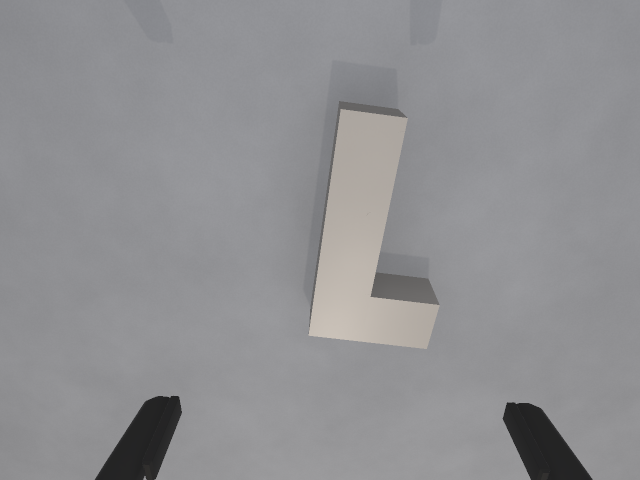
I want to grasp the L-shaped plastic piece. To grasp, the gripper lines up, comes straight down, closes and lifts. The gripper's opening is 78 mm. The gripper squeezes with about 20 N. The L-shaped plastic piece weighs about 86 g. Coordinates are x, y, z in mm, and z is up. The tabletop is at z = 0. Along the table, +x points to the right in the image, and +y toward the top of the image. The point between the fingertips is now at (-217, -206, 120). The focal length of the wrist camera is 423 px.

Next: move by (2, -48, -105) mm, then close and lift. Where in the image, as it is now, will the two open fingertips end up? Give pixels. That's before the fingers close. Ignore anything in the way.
(261, 315) and (412, 318)

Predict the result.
A finger hits the L-shaped plastic piece on the way in.

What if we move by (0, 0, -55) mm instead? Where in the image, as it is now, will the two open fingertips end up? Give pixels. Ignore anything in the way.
(229, 286) and (446, 289)

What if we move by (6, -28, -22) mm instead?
(234, 416) and (480, 420)

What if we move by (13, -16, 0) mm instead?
(240, 451) and (543, 457)

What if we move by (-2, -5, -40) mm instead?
(215, 322) and (450, 326)
